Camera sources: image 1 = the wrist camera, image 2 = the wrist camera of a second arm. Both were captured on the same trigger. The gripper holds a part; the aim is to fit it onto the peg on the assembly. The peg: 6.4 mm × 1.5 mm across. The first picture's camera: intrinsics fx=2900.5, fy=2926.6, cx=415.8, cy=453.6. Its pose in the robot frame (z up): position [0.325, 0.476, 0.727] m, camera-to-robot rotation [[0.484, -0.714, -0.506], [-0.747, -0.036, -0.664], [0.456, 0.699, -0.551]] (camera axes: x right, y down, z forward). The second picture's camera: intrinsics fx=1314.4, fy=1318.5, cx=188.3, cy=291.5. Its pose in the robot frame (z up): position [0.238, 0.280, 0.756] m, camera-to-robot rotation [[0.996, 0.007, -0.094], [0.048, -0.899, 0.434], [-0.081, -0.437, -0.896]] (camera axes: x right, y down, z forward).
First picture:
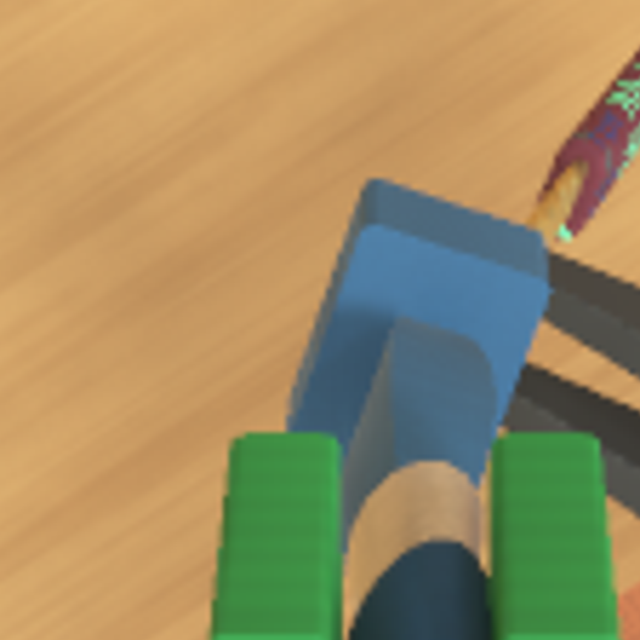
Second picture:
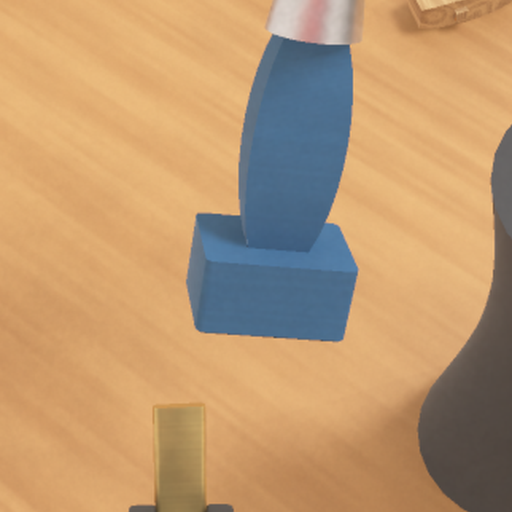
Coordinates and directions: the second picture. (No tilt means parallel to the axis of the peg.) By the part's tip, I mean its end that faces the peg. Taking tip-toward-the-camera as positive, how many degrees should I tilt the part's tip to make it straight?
15 degrees
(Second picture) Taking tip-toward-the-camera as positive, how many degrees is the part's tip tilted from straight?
-15 degrees
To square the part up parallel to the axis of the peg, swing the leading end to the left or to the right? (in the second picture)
Right
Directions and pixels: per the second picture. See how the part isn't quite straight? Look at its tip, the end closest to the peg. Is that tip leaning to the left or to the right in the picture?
Left
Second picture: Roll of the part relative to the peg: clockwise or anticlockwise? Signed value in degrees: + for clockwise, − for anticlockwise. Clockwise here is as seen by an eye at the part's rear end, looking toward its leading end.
-1
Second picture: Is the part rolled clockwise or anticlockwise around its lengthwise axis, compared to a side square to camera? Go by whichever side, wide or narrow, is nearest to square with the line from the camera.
Anticlockwise
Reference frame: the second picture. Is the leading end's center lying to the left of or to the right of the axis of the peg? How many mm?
Right, 10.1 mm
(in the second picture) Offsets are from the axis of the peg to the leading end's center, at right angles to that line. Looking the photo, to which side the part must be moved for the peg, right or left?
Left
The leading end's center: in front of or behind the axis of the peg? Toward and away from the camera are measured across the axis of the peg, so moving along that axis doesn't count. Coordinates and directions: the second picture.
Behind
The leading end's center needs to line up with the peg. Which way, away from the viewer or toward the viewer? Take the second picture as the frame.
Toward
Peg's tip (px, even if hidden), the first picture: [422, 385]
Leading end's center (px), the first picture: [415, 320]
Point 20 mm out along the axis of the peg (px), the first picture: [333, 503]
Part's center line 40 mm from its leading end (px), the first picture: [414, 590]
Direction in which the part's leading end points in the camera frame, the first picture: [0.00, -0.41, 0.91]
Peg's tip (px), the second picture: [179, 405]
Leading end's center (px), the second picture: [262, 311]
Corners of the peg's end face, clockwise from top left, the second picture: [152, 404], [204, 402], [205, 406], [153, 408]
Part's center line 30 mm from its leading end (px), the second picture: [306, 71]
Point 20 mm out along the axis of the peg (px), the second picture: [176, 241]
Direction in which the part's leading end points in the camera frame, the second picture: [-0.13, 0.87, 0.47]
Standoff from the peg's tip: 11.1 mm
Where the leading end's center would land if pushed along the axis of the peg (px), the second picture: [262, 400]
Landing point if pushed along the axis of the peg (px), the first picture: [461, 262]
